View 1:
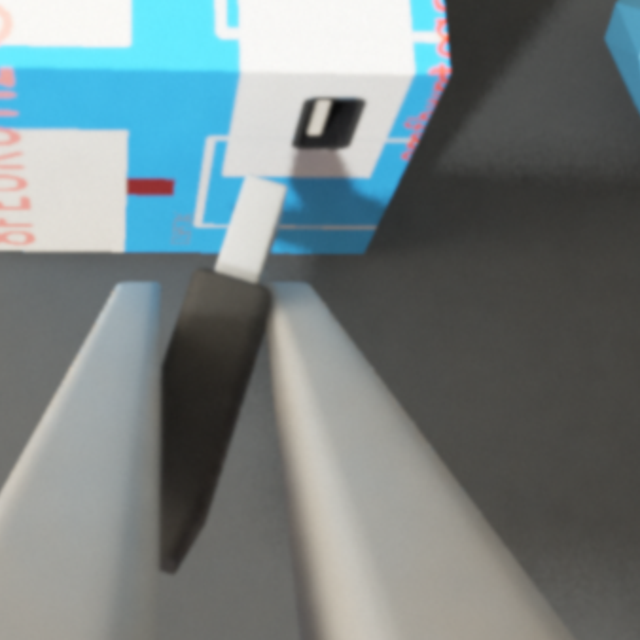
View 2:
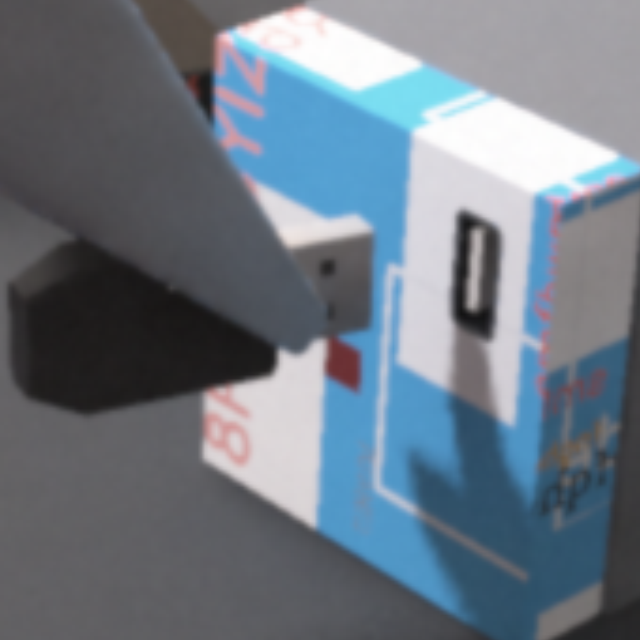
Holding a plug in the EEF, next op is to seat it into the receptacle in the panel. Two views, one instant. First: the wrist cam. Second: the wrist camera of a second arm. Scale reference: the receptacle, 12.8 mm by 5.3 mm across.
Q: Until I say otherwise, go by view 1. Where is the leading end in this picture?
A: (264,199)
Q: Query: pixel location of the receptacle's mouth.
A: (327,124)
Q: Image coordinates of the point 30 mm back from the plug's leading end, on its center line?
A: (178,464)
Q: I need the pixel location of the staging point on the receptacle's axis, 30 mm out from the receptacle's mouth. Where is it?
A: (341,388)
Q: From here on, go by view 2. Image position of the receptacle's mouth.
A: (475,275)
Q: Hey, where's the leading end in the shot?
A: (365,271)
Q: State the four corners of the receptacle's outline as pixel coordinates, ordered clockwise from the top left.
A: (462,214), (497,232), (489,336), (454,318)
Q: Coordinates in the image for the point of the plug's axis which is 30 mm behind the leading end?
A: (105,323)
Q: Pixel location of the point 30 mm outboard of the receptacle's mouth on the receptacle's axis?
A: (270,364)
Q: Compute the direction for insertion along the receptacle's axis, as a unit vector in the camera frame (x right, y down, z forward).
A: [0.74, -0.30, 0.61]
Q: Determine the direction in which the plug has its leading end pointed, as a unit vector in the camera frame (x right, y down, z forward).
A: [0.91, -0.18, 0.37]
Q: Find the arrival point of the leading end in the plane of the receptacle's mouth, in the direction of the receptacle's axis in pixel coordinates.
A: (427,246)
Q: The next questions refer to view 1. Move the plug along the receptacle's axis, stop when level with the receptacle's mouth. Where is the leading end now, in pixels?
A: (261,121)
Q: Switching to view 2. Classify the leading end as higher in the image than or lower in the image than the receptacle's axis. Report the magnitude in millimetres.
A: higher, 5.0 mm
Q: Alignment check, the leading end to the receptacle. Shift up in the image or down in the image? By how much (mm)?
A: down, 5.0 mm
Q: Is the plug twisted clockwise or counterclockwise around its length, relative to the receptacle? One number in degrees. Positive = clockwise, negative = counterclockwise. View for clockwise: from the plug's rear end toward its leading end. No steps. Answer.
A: -2.1
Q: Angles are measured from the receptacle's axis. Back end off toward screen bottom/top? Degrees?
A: Toward screen top, 10.6°
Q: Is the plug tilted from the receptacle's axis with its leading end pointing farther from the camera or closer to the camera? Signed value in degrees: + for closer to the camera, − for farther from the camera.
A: 15.0
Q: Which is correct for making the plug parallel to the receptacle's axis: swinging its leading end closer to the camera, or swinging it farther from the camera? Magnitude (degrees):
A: farther, 15.0°
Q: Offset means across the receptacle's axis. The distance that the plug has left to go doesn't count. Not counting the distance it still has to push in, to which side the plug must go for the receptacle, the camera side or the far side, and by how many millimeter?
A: To the camera side, 5.5 mm.
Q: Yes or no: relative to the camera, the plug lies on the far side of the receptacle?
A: Yes
